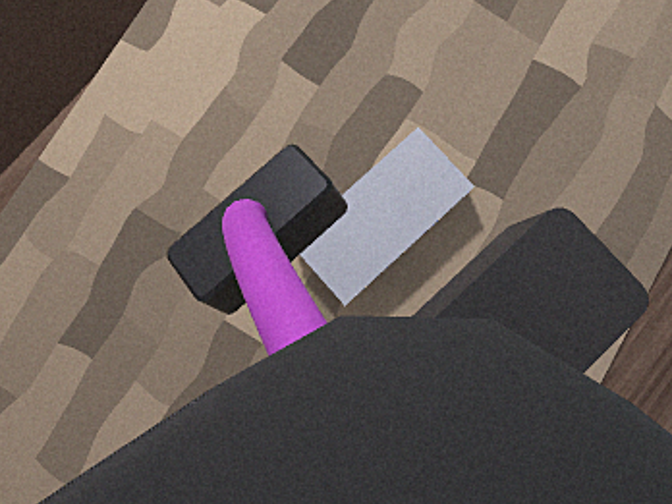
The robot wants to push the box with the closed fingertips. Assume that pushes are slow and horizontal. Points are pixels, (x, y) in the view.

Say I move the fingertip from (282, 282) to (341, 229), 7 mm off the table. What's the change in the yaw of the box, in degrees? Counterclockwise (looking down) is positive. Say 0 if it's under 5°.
-6
